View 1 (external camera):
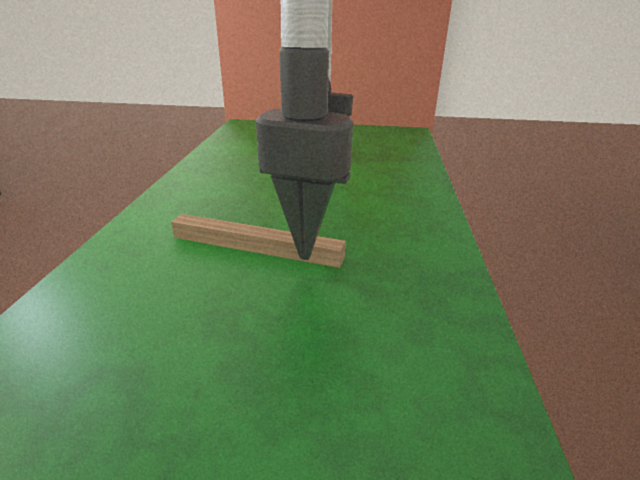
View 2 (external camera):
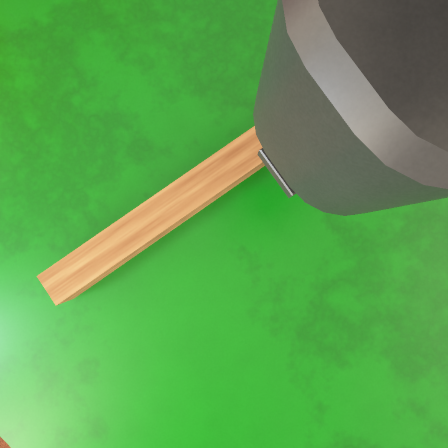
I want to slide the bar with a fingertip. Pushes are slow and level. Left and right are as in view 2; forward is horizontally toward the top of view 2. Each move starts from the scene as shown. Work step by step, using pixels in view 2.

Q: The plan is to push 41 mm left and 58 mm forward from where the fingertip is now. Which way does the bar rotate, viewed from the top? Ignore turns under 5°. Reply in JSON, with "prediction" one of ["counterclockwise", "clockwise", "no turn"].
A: Center of mass: (187, 197)
Path: (301, 170) to (243, 91)
Looking along the push, its line passes 77 mm right of the center of mass.
Pushing on the right turns it counterclockwise.
Answer: {"prediction": "counterclockwise"}

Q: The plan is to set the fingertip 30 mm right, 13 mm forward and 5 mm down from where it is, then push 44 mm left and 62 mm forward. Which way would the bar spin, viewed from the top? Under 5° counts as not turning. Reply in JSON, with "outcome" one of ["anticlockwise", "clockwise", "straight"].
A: Center of mass: (187, 197)
Path: (340, 154) to (279, 72)
Looking along the push, its line passes 109 mm right of the center of mass.
Pushing on the right turns it counterclockwise.
Answer: {"outcome": "anticlockwise"}

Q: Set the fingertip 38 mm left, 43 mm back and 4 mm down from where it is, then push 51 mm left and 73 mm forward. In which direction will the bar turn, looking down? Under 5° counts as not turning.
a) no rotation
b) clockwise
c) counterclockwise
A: Center of mass: (187, 197)
Path: (248, 232) to (177, 132)
Looking along the push, its line passes 21 mm right of the center of mass.
Pushing on the right turns it counterclockwise.
Answer: c
